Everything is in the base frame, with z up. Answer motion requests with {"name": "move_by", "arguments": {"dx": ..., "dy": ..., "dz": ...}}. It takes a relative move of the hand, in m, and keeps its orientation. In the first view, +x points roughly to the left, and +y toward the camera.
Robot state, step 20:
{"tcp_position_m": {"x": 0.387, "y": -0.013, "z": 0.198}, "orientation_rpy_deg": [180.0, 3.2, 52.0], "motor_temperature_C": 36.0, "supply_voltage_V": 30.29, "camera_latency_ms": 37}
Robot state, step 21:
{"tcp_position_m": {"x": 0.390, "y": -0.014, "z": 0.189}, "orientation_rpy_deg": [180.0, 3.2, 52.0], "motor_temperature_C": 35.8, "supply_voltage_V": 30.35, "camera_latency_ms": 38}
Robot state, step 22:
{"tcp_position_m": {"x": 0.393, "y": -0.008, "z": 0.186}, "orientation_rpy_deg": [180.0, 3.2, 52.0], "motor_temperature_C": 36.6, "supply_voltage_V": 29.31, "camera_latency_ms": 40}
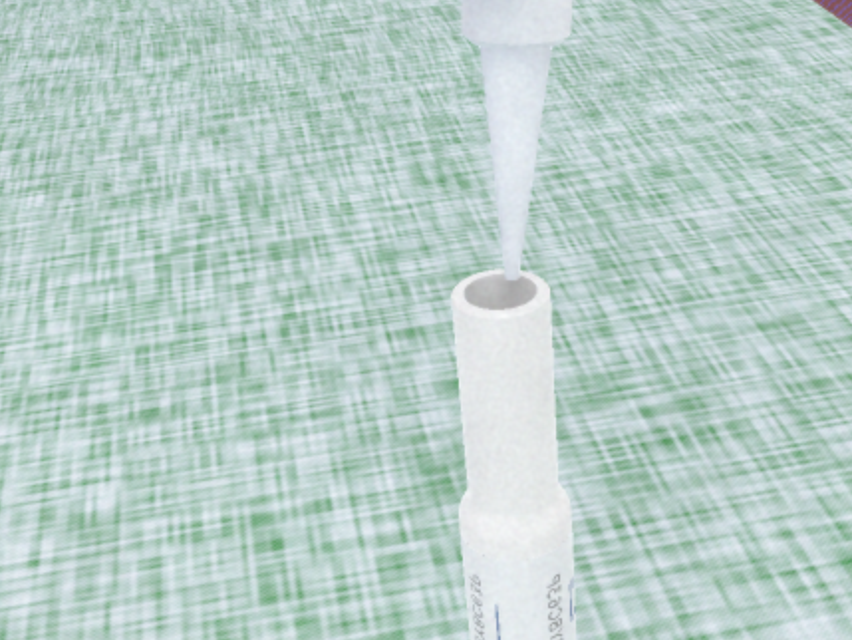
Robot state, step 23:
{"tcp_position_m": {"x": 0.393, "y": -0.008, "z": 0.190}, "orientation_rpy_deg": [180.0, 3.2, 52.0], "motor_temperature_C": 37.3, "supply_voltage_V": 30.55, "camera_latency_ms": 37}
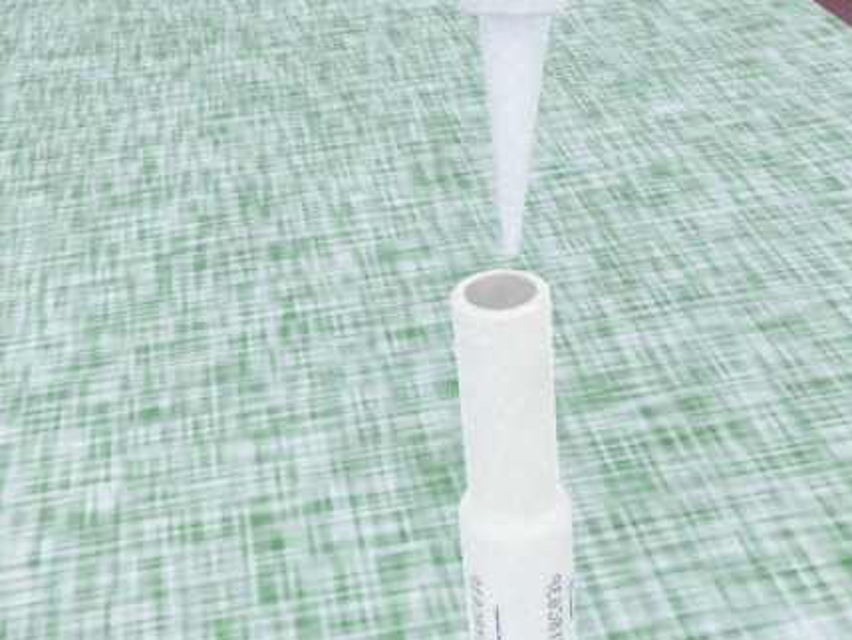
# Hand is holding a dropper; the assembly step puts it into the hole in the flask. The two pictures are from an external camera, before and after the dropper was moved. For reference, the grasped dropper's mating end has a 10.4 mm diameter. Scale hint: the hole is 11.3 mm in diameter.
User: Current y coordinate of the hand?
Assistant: -0.008
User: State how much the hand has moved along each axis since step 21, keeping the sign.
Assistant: {"x": 0.003, "y": 0.006, "z": 0.001}
